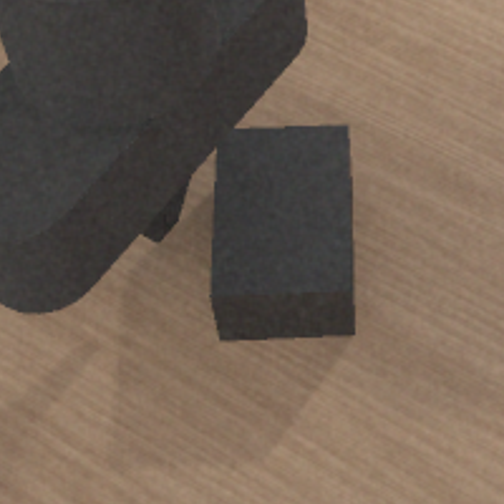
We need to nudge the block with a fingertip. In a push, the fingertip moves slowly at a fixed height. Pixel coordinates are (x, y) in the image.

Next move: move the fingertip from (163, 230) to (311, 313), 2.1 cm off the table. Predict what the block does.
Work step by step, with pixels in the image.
In the image, it goes mostly right.
The center of mass is at (285, 231). Projected to the push's height, it's at (283, 217).
The push's line passes below the center of mass.
Pushing right, below the center of mass, turns it counterclockwise.
Answer: It slides, and turns counterclockwise by about 40° (seen from above).
